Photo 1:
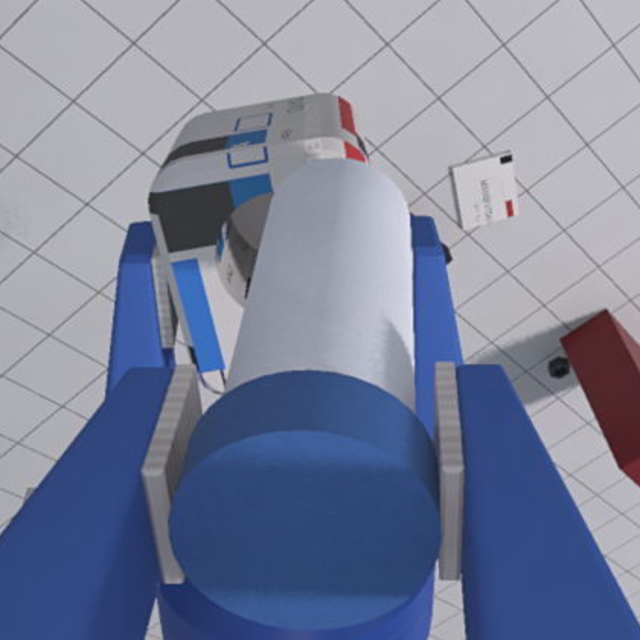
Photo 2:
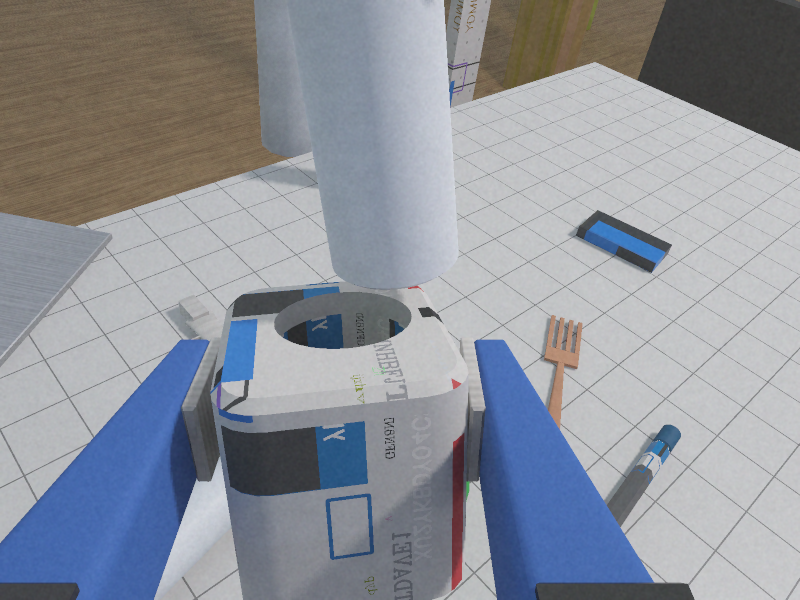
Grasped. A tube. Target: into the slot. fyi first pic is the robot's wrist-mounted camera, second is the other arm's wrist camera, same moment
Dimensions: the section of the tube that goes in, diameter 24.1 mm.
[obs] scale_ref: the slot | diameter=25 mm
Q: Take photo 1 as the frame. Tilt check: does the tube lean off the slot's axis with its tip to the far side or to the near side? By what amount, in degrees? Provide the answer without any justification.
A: 8.6° to the near side
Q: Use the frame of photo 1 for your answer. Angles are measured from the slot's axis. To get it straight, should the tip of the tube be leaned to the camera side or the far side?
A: Lean it 8.6° to the far side.
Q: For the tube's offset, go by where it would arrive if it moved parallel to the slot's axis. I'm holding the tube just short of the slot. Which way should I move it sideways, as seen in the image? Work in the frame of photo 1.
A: Left.
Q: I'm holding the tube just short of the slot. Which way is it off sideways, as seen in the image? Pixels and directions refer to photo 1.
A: Right.
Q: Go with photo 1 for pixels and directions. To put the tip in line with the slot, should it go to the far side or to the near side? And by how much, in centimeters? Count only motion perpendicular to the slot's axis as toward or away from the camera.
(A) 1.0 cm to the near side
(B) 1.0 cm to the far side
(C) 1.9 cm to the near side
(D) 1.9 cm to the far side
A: B
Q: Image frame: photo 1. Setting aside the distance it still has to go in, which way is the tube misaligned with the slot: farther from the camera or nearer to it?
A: Nearer
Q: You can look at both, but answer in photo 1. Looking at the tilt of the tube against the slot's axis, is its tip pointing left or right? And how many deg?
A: 4.1° right
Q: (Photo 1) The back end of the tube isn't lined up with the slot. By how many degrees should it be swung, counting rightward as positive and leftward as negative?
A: +4.1°
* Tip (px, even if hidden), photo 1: (339, 221)
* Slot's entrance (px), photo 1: (285, 258)
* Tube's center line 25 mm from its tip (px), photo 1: (331, 296)
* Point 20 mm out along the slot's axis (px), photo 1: (282, 300)
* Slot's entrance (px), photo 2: (343, 317)
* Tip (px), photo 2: (395, 260)
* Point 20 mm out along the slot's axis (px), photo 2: (336, 210)
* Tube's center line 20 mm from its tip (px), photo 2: (384, 160)
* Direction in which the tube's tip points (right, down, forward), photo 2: [0.10, 0.85, 0.51]
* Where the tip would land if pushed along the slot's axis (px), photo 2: (396, 296)
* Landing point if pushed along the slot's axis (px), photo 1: (338, 208)
